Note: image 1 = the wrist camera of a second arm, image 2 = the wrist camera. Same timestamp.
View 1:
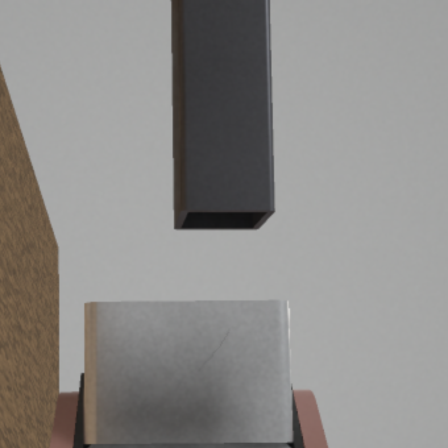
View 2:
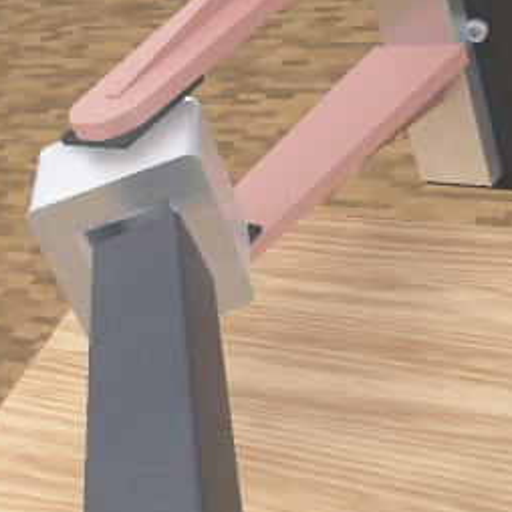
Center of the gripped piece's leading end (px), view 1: x=222, y=220
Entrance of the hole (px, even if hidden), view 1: x=183, y=314
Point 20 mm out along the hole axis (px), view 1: x=182, y=200
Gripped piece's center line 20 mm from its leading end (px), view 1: x=219, y=103
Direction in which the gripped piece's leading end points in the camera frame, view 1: [0.01, 1.00, -0.09]
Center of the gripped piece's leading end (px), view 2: x=153, y=266
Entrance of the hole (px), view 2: x=142, y=259
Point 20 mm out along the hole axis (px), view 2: x=139, y=325
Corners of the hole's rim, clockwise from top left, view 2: x=83, y=237, x=168, y=207, x=200, y=280, x=118, y=307
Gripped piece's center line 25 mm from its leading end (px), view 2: x=158, y=358
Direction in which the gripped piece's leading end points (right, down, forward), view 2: [0.01, -0.63, 0.78]
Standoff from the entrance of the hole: 15.0 mm
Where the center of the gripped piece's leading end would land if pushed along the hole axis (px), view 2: x=155, y=219
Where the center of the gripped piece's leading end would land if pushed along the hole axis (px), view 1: x=223, y=310
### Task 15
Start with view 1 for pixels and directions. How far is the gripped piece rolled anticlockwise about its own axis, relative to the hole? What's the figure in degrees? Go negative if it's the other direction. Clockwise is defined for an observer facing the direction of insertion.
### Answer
+4
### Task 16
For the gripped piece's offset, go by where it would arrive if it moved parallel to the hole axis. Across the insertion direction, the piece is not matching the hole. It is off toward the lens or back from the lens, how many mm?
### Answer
Toward the lens, 4.5 mm.
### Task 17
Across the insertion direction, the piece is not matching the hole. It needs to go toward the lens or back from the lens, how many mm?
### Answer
Back from the lens, 4.5 mm.
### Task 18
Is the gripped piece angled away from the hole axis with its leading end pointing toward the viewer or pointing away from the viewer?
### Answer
Away
